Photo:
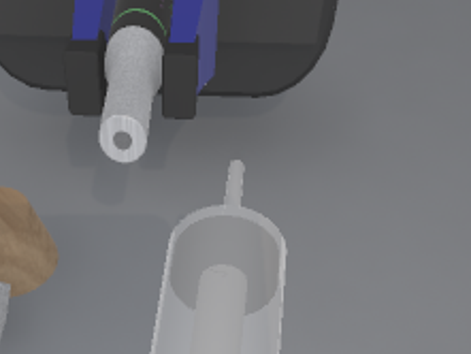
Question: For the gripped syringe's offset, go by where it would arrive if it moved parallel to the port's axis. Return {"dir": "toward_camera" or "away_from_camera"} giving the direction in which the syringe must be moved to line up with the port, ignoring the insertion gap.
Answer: {"dir": "away_from_camera"}
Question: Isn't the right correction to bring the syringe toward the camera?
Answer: No
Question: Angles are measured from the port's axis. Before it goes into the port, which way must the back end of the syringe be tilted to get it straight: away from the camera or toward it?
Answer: The back end must be tilted 7° toward the camera.
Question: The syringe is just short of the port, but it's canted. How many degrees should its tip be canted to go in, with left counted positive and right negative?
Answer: +3°
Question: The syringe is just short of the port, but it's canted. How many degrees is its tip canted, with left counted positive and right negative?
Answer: -3°
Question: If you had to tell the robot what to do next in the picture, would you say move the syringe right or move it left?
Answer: I'd say move it left.
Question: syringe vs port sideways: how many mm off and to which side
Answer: 26 mm, right
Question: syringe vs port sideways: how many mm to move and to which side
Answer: 26 mm, left
